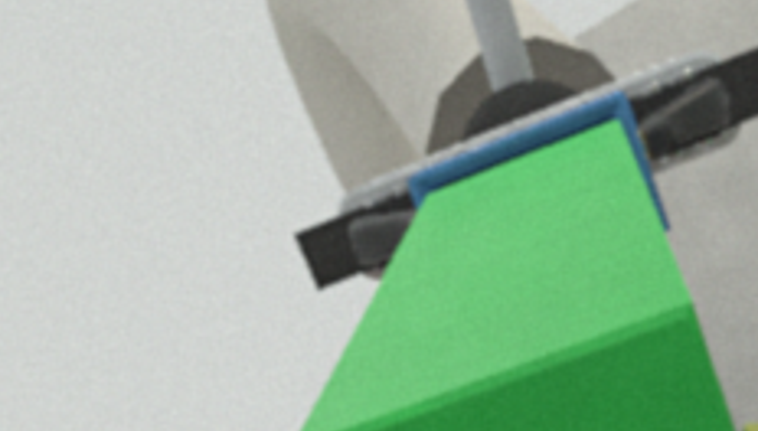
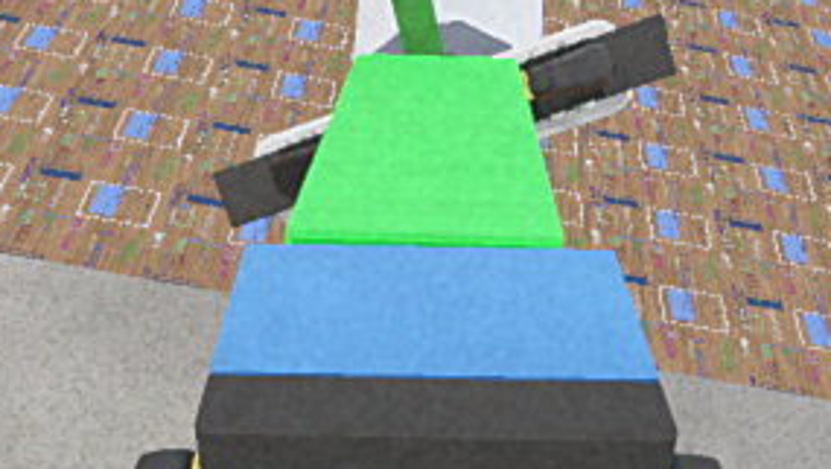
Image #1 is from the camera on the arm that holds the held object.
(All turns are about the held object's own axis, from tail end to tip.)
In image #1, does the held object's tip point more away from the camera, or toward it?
away
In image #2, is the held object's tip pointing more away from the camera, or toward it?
toward
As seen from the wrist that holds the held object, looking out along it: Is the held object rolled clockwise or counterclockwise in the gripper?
counterclockwise
